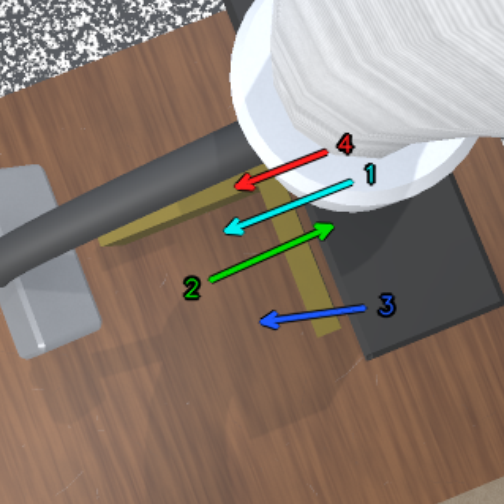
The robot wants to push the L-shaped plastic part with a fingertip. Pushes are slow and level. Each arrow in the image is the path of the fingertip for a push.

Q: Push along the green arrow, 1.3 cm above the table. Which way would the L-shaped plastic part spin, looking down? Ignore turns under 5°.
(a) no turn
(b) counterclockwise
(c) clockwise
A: b
